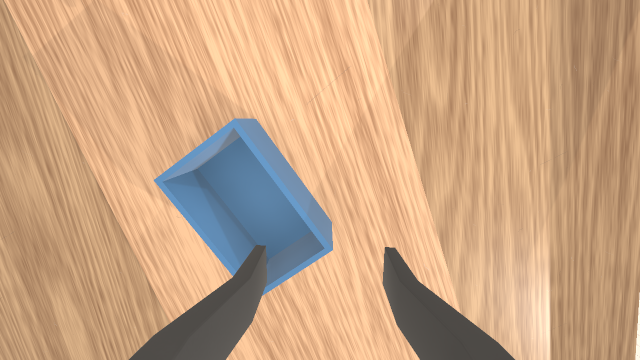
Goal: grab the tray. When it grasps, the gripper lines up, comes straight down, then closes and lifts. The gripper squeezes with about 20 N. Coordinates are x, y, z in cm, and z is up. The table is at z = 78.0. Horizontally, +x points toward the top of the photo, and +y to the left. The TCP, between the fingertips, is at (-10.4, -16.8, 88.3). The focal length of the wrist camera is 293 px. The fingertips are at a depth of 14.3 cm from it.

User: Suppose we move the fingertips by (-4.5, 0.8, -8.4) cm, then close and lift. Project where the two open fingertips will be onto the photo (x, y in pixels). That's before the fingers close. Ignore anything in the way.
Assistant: (280, 266) and (351, 267)

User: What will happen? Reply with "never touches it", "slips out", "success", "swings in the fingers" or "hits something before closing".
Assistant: hits something before closing

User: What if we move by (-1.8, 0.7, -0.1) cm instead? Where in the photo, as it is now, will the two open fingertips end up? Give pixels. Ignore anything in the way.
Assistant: (255, 296) and (368, 298)

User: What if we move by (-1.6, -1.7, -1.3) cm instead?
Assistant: (303, 279) and (408, 281)

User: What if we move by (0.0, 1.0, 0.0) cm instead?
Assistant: (246, 263) and (363, 265)

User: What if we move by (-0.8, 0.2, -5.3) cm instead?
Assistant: (279, 237) and (364, 238)
